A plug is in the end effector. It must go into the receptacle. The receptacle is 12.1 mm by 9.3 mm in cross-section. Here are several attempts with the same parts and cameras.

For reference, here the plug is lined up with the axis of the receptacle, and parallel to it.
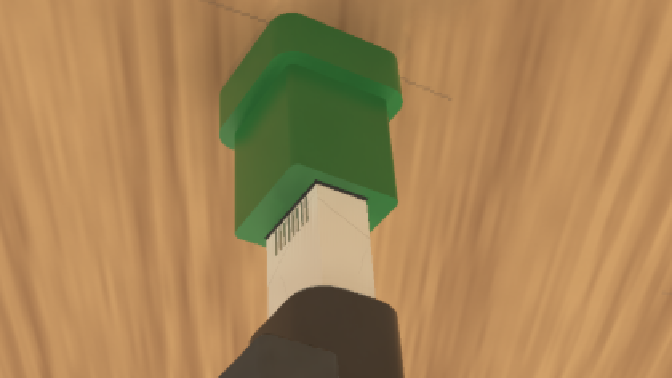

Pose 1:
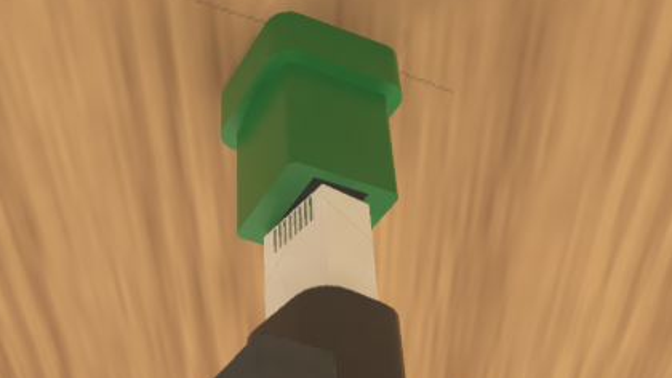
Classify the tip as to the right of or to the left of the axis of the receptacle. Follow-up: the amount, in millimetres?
0 mm

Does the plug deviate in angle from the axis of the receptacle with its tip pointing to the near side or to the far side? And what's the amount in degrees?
0 degrees

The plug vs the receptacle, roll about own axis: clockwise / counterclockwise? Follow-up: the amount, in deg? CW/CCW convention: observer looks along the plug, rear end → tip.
Clockwise, 8 degrees

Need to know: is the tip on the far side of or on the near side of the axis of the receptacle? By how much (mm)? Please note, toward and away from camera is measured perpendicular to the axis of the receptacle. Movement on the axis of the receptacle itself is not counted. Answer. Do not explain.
0 mm

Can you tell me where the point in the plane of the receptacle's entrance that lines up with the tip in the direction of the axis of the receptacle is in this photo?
(315,216)

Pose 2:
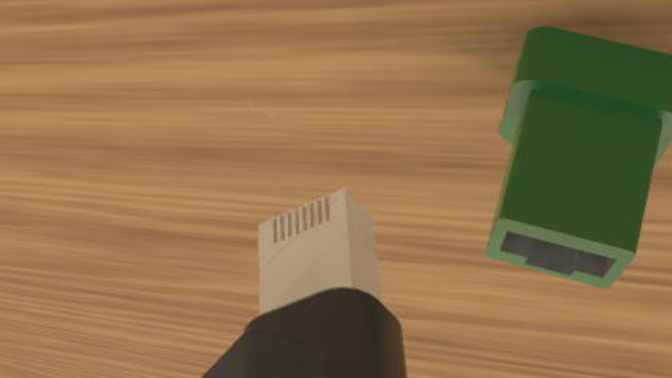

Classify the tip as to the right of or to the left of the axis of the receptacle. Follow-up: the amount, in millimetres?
Left, 27 mm

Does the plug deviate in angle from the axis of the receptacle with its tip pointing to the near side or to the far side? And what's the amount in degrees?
Far side, 21 degrees

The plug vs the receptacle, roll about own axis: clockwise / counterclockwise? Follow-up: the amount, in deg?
Counterclockwise, 33 degrees

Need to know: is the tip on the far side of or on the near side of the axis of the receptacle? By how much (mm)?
Far side, 1 mm

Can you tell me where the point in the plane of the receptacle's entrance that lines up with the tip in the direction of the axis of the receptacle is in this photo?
(322,196)
